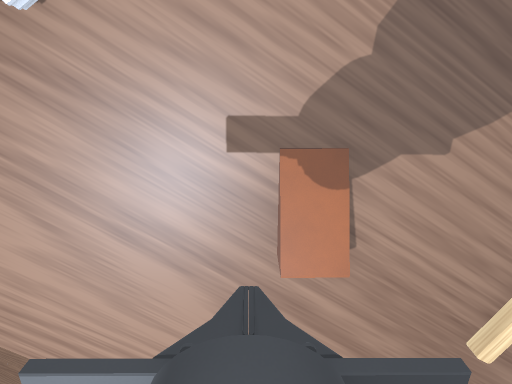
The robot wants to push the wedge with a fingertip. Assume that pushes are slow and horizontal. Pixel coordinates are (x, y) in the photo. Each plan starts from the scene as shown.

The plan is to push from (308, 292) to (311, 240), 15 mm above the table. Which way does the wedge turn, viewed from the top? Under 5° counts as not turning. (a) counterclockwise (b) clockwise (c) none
c

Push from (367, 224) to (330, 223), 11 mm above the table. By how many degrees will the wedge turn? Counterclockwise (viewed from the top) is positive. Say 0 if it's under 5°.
0

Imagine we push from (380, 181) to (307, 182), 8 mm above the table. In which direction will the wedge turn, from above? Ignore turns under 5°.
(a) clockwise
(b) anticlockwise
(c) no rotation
b

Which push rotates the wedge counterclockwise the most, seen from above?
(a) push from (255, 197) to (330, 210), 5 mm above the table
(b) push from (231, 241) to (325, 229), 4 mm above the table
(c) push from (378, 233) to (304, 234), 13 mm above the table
(b)

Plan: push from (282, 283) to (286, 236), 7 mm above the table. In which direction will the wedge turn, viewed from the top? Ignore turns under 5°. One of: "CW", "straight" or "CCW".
CW

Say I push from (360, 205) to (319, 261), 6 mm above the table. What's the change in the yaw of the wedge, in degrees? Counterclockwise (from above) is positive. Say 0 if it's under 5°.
-29
